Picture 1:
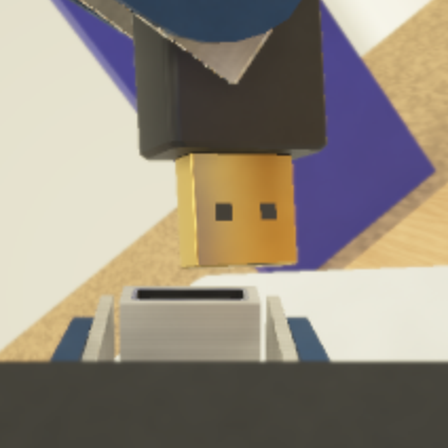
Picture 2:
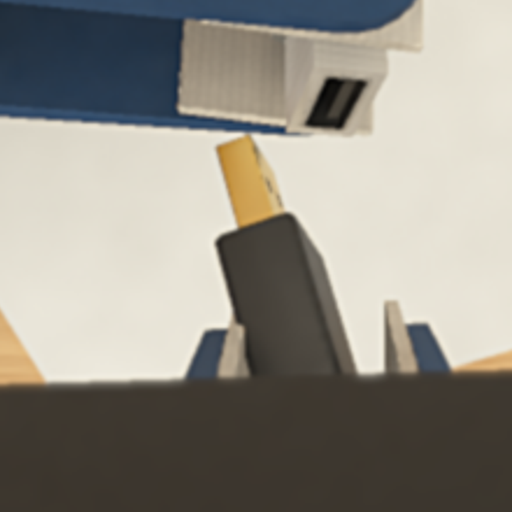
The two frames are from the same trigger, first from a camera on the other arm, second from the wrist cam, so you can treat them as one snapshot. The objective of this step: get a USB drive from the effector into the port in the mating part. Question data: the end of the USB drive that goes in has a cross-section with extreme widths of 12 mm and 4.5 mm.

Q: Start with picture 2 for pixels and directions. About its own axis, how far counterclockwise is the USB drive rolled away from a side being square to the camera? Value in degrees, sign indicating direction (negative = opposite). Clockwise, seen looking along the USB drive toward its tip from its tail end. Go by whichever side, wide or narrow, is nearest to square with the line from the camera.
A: 8

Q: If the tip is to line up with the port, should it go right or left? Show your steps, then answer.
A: Tip at [245, 158], port at [334, 104]
Gap along the axis ≈ 5.6 mm
Pushed straight in, it lands at [244, 117]
Its miss has a component of 90.0 px left
Scale that way ≈ 8.15 px/mm
Offset = 90.0 / 8.15 = 11.0 mm
Final answer: Right

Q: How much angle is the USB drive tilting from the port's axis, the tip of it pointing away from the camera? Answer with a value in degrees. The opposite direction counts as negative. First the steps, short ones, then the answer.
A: If it were straight, the USB drive would be seen about 64° from end-on
It's seen about 64° from end-on
Its tail end leans 64 - 64 = 0°
Final answer: 0

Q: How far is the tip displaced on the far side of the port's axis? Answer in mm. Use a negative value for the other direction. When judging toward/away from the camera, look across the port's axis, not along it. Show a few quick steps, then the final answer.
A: Picture 2: tip at [245, 158], port at [334, 104]
Picture 1: tip at [239, 266], port at [190, 294]
Let g be the gap along the axis, d the offset away from picture 2's camera, and s the offset to the right in picture 2
s ≈ -11.0 mm
In picture 2 it looks 6.1 mm out along the axis: 0.88 g + 0.48 d + 0.02 s = 6.1
In picture 1 it looks 5.3 mm across the axis (right is positive): 0.98 d - 0.21 s = 5.3
Solving: g = 5.5 mm, d = 3.1 mm
Final answer: 3.1

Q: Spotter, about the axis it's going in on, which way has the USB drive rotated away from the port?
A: Counterclockwise

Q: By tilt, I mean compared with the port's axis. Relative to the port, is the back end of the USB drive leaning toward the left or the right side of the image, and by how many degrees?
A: Toward the right side, 14 degrees

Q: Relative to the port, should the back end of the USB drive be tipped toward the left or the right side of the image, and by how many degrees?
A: Toward the left side, 14 degrees

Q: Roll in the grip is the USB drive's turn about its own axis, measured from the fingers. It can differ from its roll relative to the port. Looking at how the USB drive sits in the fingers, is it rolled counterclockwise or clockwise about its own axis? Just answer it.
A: Counterclockwise

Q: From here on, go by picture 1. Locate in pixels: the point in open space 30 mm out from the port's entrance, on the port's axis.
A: [190, 33]

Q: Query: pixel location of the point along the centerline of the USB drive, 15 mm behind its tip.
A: [232, 127]

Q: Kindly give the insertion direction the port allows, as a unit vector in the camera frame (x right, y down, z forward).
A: [0.00, 0.97, 0.24]

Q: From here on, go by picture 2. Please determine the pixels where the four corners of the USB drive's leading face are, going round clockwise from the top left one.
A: [213, 145], [249, 132], [273, 170], [240, 181]

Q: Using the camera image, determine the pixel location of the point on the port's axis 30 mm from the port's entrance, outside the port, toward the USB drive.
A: [342, 341]

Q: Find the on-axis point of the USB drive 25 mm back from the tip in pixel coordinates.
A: [299, 348]

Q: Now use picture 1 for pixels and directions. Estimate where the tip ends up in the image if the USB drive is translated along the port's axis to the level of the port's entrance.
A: [238, 316]

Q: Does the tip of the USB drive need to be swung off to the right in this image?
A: No.
